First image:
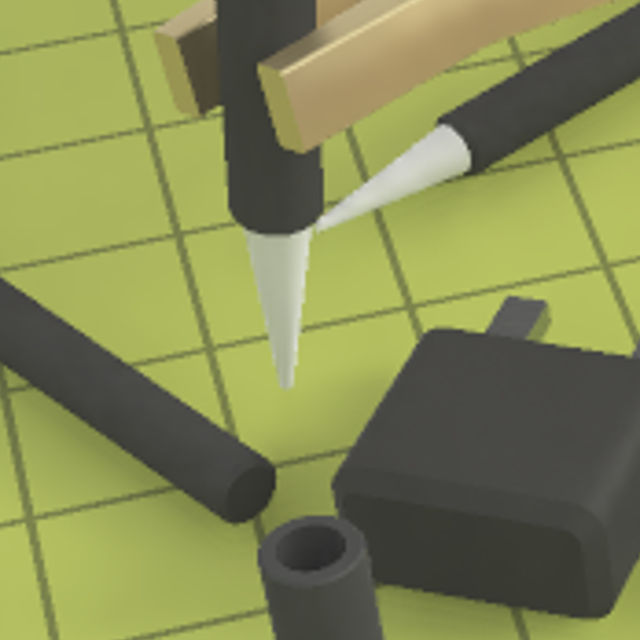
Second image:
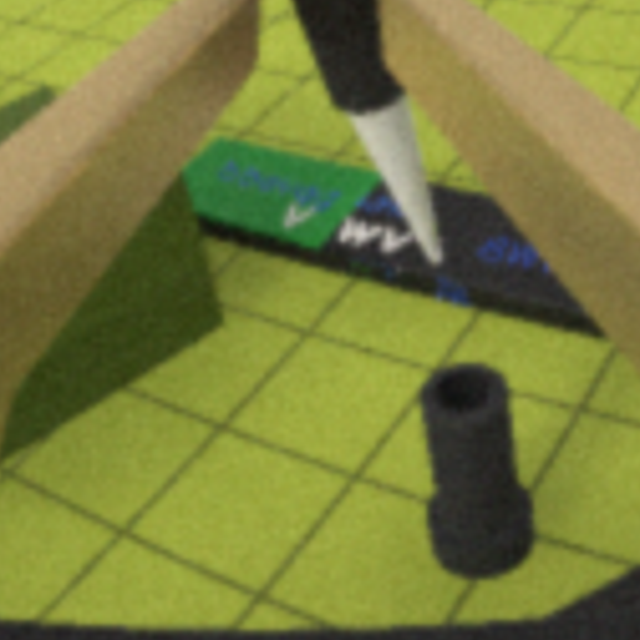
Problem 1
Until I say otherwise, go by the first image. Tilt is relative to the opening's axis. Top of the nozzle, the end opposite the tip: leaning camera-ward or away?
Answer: Camera-ward
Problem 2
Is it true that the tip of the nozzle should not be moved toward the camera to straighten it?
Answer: No
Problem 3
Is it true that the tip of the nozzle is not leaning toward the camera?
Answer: Yes
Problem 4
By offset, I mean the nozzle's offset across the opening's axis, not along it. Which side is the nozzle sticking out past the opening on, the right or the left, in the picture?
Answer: right
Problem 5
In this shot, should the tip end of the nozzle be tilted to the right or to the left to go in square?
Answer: It should be tilted to the right.
